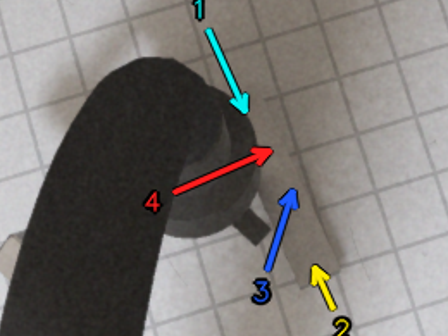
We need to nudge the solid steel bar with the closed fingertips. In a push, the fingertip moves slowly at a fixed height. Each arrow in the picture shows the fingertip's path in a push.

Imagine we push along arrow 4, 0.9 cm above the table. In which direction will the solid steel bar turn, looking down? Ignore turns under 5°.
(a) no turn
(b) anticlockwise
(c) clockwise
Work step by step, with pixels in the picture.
The push goes from [175, 191] to [268, 151].
In the picture, it goes mostly right.
The center of mass is at [278, 185].
The push's line passes above the center of mass.
Pushing right, above the center of mass, turns it clockwise.
Answer: c
